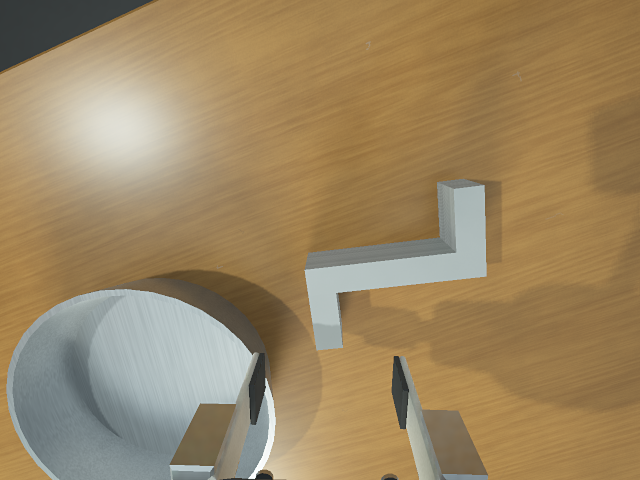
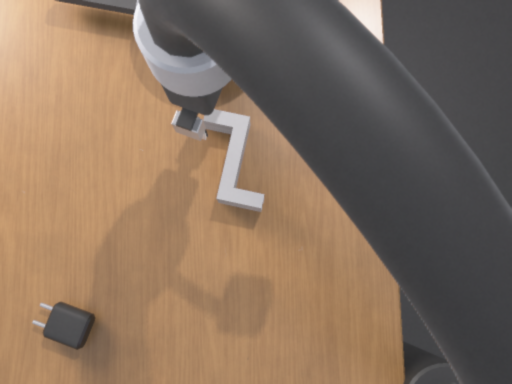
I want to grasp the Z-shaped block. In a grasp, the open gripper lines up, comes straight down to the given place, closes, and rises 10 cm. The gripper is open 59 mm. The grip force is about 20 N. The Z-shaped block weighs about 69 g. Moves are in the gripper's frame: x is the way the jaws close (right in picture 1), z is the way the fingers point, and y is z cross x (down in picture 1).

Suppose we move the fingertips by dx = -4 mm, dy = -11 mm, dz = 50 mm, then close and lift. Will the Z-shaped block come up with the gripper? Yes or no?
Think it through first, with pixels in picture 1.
Open fingertips: (273, 304) and (374, 307)
Their height above the table: 19 mm
Way in: clear.
The fingers overlap it by 13 mm from their tips.
Width at the pads: 17 mm
Once gripped, the pads press on it head-on.
Weight: about 69 g
Center of mass: (390, 263), 45 mm horizontally from the middle of where it's gripped
The pads can hold that.
Answer: Yes

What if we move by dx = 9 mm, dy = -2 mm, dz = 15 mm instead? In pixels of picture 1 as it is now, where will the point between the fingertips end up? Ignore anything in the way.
(347, 352)
